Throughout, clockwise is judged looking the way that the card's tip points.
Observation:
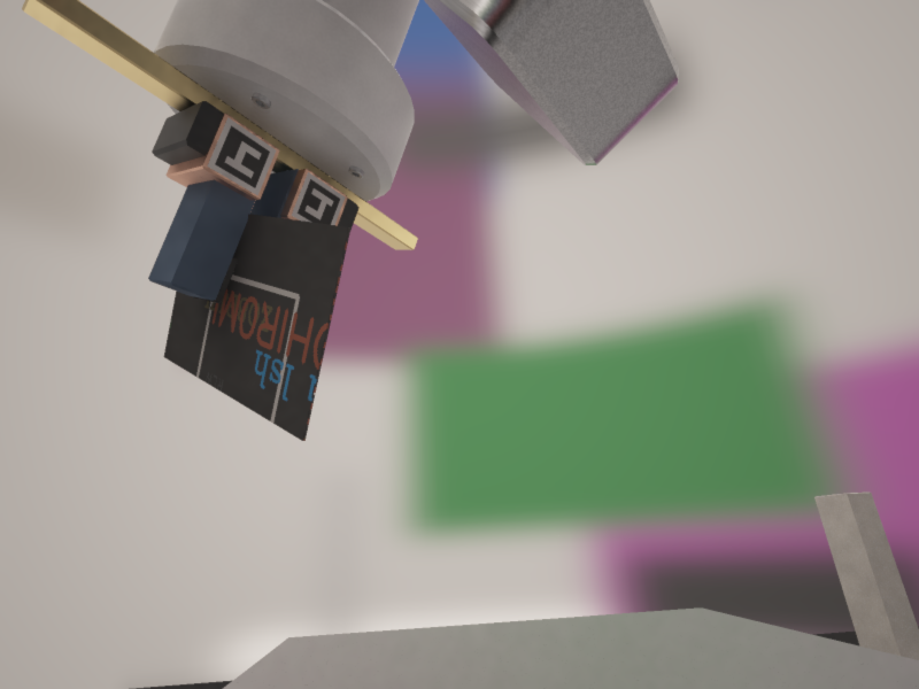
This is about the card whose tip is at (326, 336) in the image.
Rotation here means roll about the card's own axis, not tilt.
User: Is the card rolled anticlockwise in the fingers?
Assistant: No
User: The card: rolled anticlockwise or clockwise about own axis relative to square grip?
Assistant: Clockwise
